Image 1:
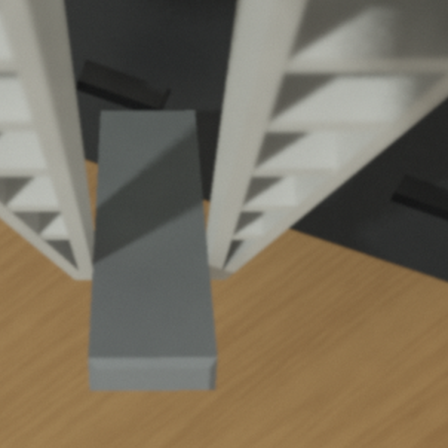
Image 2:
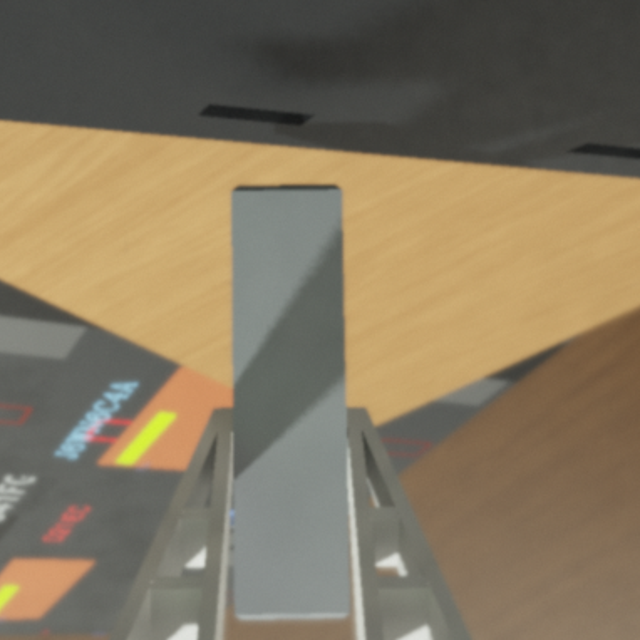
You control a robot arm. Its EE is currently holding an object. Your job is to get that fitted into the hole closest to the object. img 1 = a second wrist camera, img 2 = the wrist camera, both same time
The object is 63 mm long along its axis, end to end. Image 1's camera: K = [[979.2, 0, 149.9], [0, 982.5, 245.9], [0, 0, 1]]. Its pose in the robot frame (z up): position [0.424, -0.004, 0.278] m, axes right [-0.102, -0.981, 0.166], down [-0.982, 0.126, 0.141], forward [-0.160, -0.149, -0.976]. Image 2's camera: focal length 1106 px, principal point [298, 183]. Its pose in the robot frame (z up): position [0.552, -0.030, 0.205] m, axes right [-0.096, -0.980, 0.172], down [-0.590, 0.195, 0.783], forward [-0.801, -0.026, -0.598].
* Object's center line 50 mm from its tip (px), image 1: [151, 313]
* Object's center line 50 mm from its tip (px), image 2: [291, 526]
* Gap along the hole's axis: 10.7 mm
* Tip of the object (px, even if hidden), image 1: [147, 122]
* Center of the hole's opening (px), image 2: [256, 115]
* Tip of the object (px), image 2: [286, 186]
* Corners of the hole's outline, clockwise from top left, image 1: [86, 59], [171, 90], [159, 119], [74, 89]
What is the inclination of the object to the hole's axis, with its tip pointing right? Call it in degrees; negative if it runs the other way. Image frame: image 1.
0
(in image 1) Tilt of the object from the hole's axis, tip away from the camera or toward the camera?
Toward
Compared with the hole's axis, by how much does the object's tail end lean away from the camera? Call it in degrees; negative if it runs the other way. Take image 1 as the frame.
6
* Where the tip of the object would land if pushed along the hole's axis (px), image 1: [147, 97]
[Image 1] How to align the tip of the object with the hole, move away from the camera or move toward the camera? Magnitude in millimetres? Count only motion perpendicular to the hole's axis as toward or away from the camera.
Toward, 1.4 mm
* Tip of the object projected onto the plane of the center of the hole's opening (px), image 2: [286, 117]
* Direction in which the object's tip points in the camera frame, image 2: [-0.01, -0.99, 0.12]
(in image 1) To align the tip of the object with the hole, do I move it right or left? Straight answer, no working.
Left
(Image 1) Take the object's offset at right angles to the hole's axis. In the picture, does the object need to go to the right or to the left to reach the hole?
It needs to go to the left.
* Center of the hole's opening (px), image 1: [123, 89]
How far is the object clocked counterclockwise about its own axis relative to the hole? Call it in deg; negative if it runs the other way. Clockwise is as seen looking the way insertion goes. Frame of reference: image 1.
21
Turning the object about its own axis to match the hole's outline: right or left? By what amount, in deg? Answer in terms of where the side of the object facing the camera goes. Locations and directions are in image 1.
Right, 21°
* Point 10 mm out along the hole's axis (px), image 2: [256, 179]
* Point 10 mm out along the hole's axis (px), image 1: [122, 112]
